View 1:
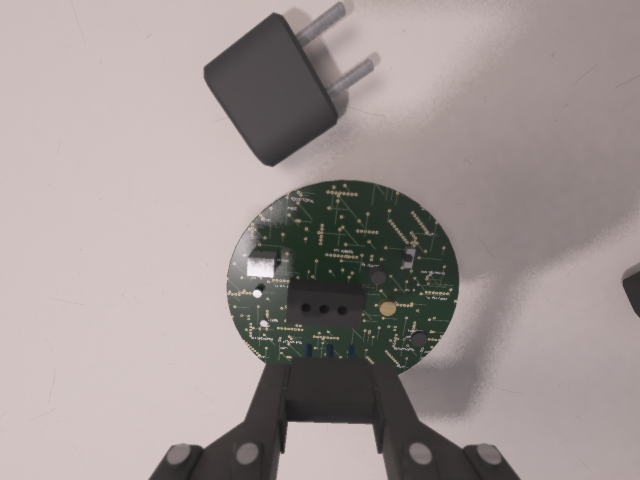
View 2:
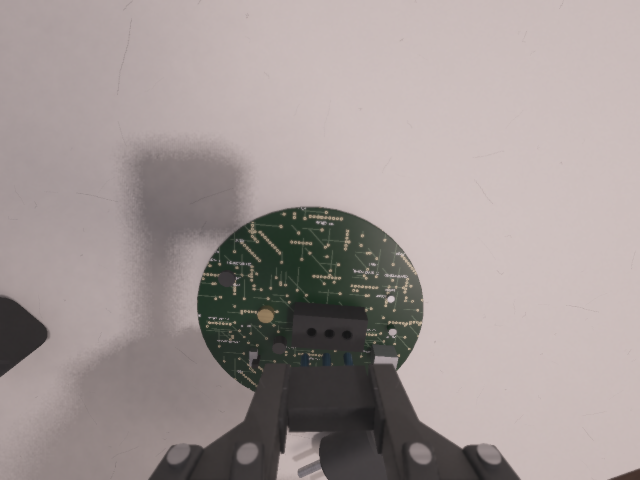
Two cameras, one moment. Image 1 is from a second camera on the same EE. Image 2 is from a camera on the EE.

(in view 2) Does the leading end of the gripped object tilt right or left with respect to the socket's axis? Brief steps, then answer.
Leading end at [326, 356]
20 mm back along its center line: [329, 399]
If it were straight, that would be at [327, 400]
The difference has a component of 2.1 px right
At about 3.2 px/mm, that's 2.1 / 3.2 = 0.7 mm
Its tail end leans asin(0.7 / 20) = 2° that way, so its leading end points left
So: left

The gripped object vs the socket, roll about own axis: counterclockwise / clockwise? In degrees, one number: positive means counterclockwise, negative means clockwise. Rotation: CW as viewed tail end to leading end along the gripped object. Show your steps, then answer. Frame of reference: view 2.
Across its leading end, its midline runs from [301, 356] to [351, 355]
Matched to the socket, that would run from [301, 355] to [351, 357]
So it's rolled about 5° counterclockwise
So: 5

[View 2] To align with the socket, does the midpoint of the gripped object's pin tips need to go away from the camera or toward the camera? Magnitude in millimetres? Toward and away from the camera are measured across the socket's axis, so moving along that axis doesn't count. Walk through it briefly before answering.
View 2: leading end at [326, 356], socket at [329, 334]
View 1: leading end at [329, 347], socket at [324, 309]
Let g be the gap along the axis, d the offset away from view 2's camera, and s the offset to the right in view 2
s ≈ -1.5 mm
In view 2 it looks 8.0 mm out along the axis: 0.59 g + 0.81 d + 0.01 s = 8.0
In view 1 it looks 13.7 mm out along the axis: 0.53 g - 0.85 d + 0.01 s = 13.7
Solving: g = 19.3 mm, d = -4.1 mm
So: away, 4.1 mm

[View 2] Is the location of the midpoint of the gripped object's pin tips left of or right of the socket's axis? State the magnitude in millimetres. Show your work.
Leading end at [326, 356], socket at [329, 334]
Gap along the axis ≈ 19.3 mm
Pushed straight in, it lands at [325, 326]
Its miss has a component of 3.4 px left
Scale that way ≈ 2.25 px/mm
Offset = 3.4 / 2.25 = 1.5 mm
So: left, 1.5 mm

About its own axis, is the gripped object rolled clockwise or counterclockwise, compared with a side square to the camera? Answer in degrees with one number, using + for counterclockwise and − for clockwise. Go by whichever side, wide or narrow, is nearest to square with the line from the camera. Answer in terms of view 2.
-4

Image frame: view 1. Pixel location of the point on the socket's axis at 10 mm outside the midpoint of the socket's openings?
[324, 323]

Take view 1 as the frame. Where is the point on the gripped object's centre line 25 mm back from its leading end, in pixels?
[329, 405]

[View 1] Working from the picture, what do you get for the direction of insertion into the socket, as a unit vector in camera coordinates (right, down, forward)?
[0.00, -0.31, 0.95]

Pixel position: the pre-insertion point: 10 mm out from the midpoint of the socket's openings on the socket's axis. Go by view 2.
[329, 349]

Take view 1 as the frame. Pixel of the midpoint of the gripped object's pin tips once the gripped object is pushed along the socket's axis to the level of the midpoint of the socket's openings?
[328, 318]
